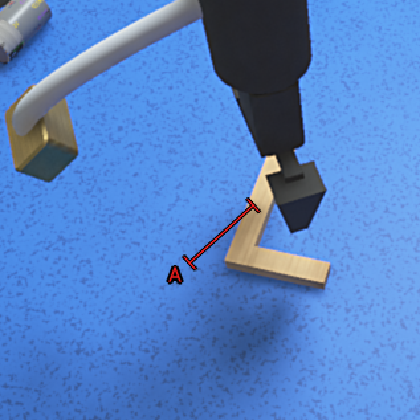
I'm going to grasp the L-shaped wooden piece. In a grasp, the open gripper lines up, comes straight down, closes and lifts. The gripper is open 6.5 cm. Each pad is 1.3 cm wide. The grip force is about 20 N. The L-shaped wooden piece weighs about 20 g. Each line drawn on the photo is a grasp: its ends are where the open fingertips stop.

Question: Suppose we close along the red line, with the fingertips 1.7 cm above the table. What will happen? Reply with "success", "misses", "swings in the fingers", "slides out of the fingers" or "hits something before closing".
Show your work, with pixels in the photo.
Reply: Open fingertips: [189, 262] and [253, 205]
Way in: clear.
Between the pads: nothing. They close 0.7 cm short of it.
Answer: misses
